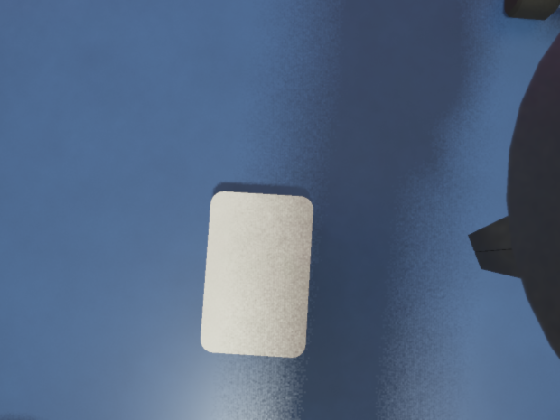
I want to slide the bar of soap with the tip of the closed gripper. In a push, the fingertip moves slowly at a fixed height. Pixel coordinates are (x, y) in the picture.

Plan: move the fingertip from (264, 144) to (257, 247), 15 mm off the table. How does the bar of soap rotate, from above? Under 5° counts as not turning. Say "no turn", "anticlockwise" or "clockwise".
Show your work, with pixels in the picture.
In the picture, it goes mostly down.
The center of mass is at (258, 273).
The push's line passes through the center of mass.
Pushing down, through the center of mass, slides it with almost no turn.
Answer: no turn
